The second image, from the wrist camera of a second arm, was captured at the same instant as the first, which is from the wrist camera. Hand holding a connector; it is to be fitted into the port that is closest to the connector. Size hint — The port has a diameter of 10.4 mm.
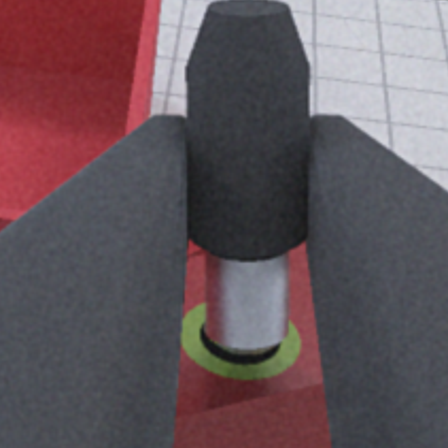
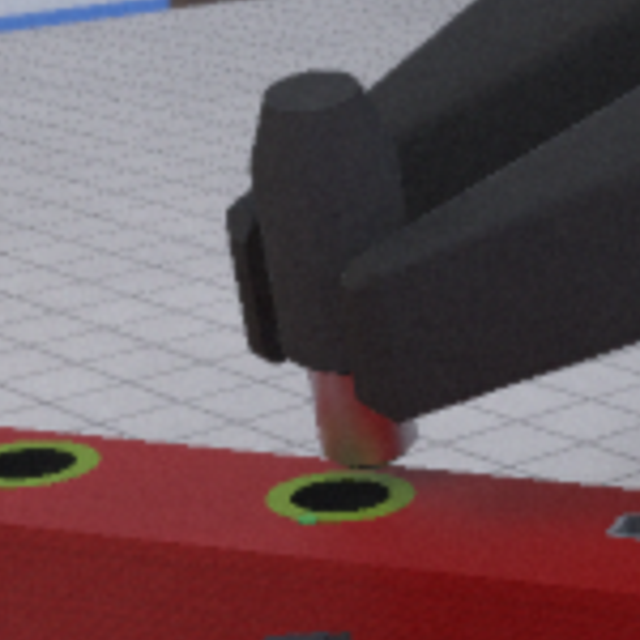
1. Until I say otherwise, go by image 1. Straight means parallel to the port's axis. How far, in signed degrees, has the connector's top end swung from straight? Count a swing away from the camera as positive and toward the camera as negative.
+13°
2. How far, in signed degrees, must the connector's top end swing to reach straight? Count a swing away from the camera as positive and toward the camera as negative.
-13°
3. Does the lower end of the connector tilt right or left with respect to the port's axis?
Right
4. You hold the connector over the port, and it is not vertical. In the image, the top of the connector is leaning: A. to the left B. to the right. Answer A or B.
A
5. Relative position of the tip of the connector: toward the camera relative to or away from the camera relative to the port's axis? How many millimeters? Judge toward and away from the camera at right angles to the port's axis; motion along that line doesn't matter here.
Toward, 4.6 mm
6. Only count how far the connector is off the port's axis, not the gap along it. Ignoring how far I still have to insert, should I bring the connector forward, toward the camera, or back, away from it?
I should bring it back.
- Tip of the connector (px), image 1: (247, 340)
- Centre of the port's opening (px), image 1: (240, 337)
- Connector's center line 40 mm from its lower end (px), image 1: (248, 17)
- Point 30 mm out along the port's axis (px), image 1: (272, 134)
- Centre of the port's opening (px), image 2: (340, 496)
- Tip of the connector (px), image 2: (371, 451)
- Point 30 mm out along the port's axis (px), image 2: (327, 211)
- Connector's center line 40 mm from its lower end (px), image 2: (313, 102)
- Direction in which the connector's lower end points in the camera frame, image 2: [0.08, 0.87, 0.49]
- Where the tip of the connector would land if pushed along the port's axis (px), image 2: (372, 483)
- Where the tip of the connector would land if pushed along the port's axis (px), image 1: (243, 362)
